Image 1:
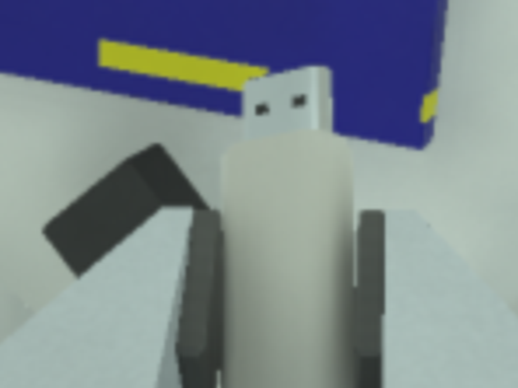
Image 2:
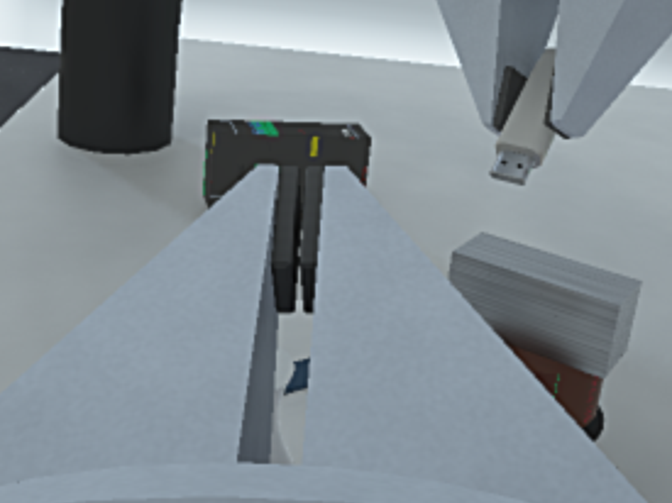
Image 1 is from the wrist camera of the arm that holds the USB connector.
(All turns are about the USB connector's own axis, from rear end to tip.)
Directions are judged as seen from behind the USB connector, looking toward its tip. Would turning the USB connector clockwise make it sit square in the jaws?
yes

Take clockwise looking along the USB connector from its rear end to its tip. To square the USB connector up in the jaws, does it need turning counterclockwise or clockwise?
clockwise

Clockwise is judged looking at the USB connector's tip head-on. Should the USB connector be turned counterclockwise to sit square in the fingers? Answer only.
yes

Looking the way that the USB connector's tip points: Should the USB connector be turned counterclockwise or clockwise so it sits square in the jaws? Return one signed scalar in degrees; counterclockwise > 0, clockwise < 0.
-23
